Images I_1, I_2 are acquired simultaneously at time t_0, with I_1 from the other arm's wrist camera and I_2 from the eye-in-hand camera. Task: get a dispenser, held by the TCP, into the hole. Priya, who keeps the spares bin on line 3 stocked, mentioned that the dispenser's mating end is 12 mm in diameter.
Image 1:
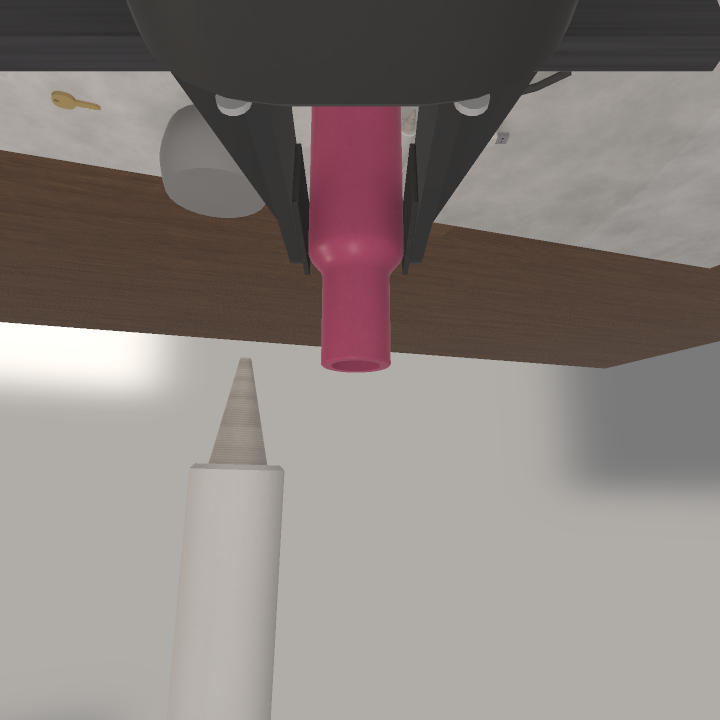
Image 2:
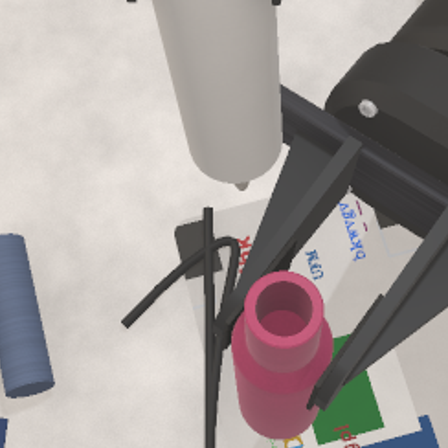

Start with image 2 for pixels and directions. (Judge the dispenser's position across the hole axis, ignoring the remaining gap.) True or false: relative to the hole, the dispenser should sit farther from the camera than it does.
False
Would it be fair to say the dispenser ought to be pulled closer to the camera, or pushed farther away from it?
pulled
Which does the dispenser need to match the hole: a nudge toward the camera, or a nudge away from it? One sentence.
It needs a nudge toward the camera.
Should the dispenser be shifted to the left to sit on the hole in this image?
No
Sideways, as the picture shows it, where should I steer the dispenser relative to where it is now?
Further right
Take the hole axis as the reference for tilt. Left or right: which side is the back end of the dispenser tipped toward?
Left
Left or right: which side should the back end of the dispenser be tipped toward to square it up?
Right
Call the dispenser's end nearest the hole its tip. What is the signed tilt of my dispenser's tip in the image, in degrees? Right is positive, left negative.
2°
